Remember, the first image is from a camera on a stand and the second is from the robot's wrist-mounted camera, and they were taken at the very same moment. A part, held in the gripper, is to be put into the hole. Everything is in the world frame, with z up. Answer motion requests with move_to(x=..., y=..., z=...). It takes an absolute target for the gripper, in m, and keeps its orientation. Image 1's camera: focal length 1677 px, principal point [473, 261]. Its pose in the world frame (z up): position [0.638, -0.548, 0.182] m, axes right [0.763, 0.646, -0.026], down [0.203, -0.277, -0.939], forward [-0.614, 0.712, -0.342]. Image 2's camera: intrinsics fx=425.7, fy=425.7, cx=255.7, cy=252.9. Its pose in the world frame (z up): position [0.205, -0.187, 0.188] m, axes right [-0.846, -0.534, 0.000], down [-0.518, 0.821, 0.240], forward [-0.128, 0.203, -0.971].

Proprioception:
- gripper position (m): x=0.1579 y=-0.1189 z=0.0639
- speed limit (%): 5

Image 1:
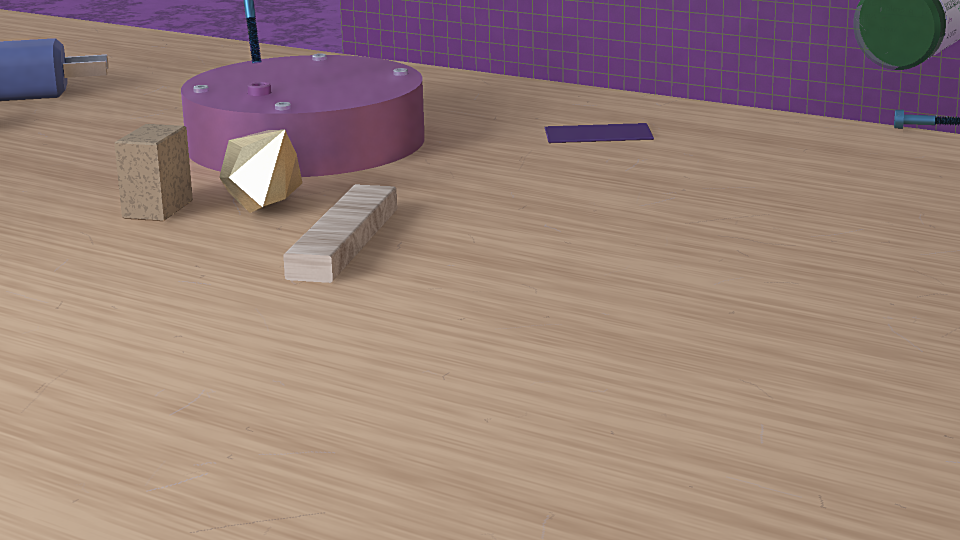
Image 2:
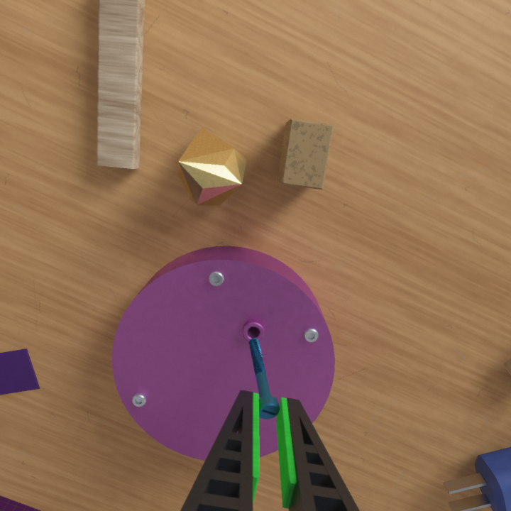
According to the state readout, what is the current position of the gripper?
x=0.1579 y=-0.1189 z=0.0639

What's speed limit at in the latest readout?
5%

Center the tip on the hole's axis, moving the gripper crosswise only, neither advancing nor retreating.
move_to(x=0.1578, y=-0.1186, z=0.0639)
